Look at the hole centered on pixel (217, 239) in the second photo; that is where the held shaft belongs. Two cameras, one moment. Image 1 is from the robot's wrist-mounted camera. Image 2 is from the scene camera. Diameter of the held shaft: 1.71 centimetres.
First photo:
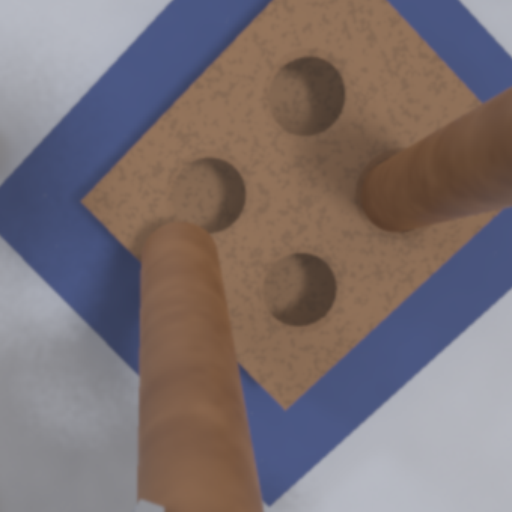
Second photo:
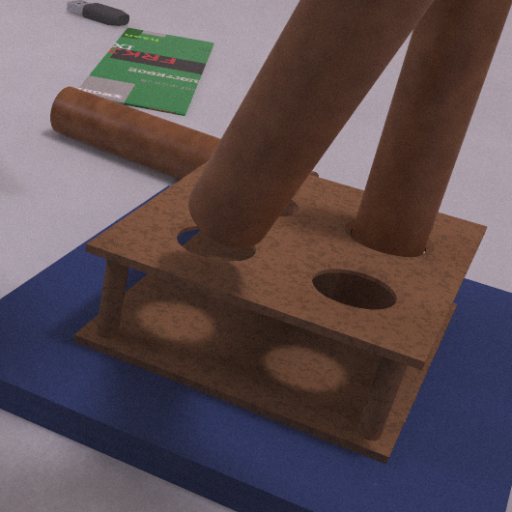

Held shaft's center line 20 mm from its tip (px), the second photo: (273, 143)
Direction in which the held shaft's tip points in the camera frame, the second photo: [-0.27, 0.48, 0.83]
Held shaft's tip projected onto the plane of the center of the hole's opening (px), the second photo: (215, 272)

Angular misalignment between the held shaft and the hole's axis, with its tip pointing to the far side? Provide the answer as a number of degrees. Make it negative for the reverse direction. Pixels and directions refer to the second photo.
24
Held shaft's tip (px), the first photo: (179, 257)
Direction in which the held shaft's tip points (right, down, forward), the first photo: [0.03, -0.59, 0.81]
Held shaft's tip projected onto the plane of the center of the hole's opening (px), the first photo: (179, 259)

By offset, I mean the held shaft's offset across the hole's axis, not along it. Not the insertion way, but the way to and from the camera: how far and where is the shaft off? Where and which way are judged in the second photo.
16 mm too close to the camera

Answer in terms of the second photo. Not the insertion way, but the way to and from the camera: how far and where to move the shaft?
16 mm farther from the camera
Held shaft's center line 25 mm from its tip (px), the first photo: (183, 314)
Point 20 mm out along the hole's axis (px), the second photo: (236, 152)
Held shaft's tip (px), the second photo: (228, 212)

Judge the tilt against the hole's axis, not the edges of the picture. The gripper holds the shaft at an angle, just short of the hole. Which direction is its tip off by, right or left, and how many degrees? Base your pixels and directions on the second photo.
Left, 15 degrees

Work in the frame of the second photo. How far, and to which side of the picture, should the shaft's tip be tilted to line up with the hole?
15° to the right
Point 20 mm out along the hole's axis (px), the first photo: (213, 183)
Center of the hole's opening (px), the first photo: (209, 195)
